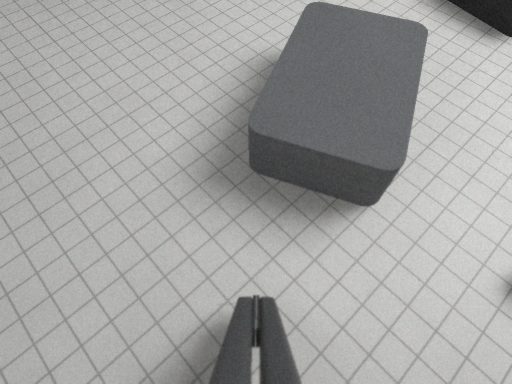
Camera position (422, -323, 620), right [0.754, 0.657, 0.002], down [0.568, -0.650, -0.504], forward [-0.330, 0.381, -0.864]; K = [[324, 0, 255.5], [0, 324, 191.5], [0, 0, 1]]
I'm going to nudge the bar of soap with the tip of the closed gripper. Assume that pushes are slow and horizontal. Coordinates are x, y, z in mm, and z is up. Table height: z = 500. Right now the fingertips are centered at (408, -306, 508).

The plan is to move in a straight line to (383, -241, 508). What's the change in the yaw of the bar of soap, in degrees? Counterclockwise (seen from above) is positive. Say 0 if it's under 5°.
0
